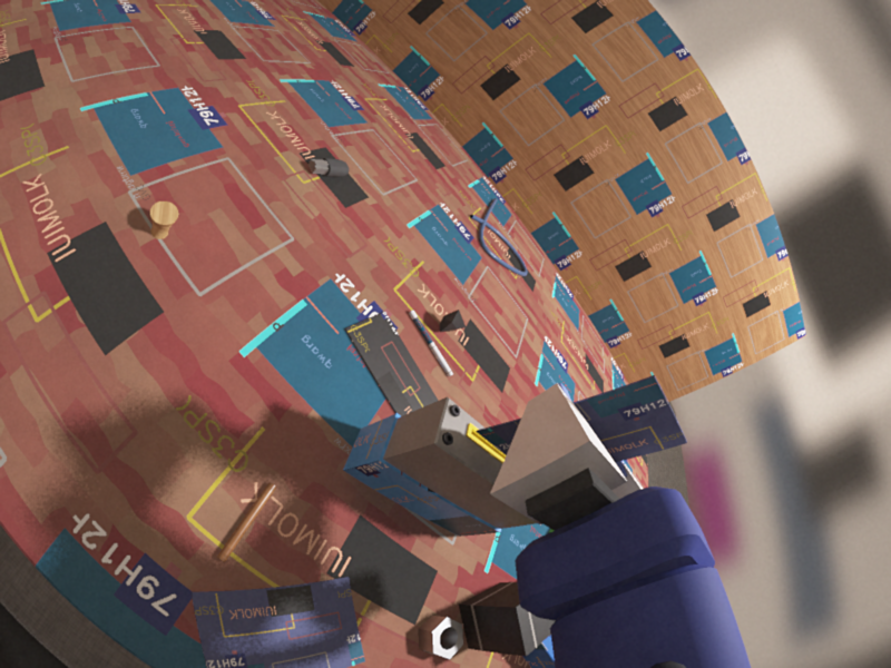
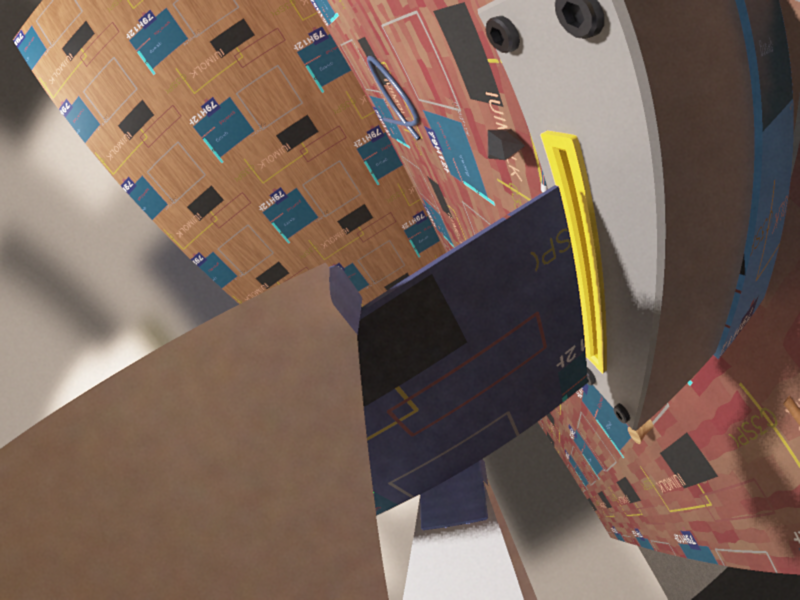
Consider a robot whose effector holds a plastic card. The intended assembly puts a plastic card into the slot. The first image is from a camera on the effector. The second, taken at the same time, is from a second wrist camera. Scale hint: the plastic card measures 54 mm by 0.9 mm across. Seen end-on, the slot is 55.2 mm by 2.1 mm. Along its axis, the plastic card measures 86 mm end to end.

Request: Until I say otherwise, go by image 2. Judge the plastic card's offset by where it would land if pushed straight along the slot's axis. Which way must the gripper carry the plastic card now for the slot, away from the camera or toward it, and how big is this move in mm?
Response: Toward the camera, 1 mm.
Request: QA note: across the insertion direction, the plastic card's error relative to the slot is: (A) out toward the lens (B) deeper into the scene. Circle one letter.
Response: B
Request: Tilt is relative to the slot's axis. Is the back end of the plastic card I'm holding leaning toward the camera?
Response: Yes.
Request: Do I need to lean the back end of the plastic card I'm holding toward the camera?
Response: No.
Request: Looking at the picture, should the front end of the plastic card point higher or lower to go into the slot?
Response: lower
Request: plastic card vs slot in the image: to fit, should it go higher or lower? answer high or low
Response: high
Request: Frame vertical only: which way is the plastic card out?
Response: Toward the bottom
